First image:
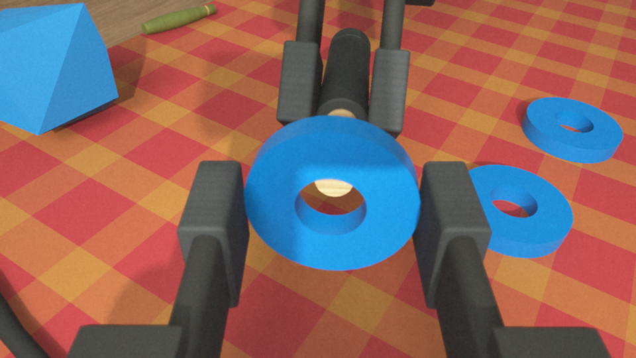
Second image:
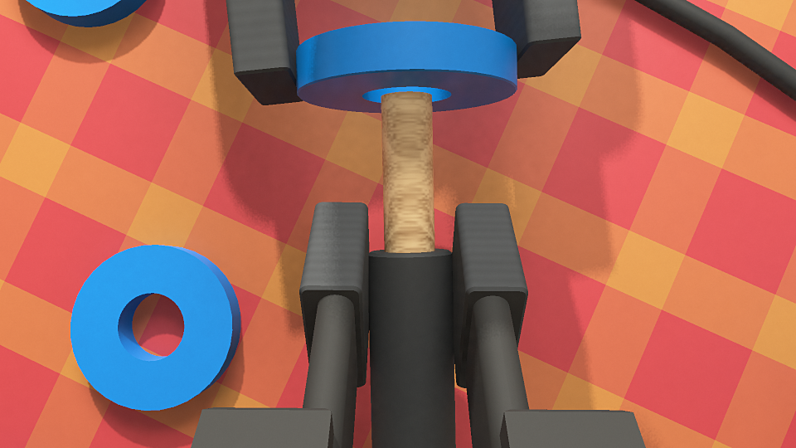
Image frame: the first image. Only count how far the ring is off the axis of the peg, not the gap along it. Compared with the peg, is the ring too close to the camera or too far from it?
Too far
